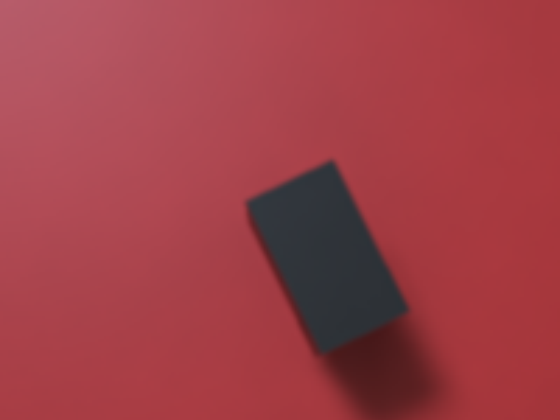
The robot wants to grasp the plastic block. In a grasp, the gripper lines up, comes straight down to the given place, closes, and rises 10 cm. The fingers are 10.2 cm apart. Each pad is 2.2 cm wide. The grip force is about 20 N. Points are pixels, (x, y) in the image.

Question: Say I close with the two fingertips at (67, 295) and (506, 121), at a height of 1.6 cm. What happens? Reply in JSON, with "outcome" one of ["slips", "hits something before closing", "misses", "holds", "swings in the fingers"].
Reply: {"outcome": "holds"}
